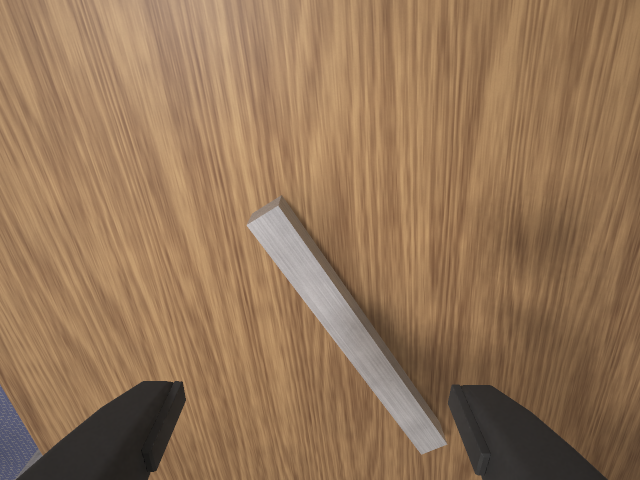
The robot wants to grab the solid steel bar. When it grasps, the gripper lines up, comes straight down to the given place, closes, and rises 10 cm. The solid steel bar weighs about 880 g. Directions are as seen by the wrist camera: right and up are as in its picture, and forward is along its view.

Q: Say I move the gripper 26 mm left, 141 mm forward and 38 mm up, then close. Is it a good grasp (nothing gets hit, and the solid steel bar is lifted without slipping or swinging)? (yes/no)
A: no

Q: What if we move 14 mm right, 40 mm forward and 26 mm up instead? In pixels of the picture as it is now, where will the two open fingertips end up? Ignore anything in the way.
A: [263, 272] and [448, 274]

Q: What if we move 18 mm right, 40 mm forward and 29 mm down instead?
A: [274, 425] and [459, 427]
